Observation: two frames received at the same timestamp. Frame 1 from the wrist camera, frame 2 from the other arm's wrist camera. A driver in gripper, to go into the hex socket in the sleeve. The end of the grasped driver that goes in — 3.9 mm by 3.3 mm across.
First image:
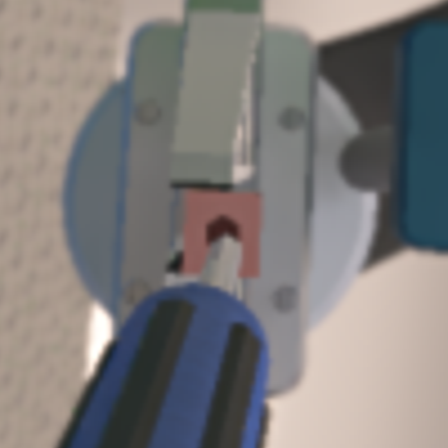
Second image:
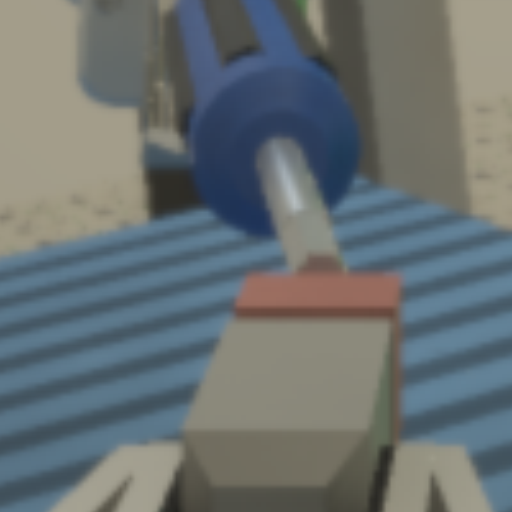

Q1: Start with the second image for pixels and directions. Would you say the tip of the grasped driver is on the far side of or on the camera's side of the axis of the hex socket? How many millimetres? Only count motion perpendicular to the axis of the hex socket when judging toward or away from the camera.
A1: camera's side, 0.2 mm
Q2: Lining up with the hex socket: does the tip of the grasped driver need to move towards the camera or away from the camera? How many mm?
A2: away, 0.2 mm
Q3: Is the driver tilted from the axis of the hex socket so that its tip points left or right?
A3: right
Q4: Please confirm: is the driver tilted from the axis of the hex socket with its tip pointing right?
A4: yes
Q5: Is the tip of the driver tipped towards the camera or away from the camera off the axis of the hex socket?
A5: towards
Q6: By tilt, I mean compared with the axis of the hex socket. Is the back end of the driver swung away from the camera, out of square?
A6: Yes
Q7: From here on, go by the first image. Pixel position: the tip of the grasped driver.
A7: (226, 251)
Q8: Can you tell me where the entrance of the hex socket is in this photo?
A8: (222, 234)
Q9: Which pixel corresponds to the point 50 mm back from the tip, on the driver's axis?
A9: (175, 416)
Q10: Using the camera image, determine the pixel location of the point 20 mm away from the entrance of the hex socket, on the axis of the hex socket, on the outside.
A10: (220, 242)
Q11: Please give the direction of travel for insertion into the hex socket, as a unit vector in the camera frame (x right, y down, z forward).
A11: [-0.04, 0.21, 0.98]
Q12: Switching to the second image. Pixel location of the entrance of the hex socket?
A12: (325, 346)
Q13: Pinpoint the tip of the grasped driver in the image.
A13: (321, 276)
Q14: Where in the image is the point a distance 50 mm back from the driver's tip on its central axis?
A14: (264, 117)
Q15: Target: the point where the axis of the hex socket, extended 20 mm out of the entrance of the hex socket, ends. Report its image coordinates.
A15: (358, 235)
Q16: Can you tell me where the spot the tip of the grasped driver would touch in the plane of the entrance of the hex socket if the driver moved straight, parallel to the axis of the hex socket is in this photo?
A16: (301, 336)
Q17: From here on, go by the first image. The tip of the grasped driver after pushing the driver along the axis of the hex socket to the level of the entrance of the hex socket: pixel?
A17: (227, 247)
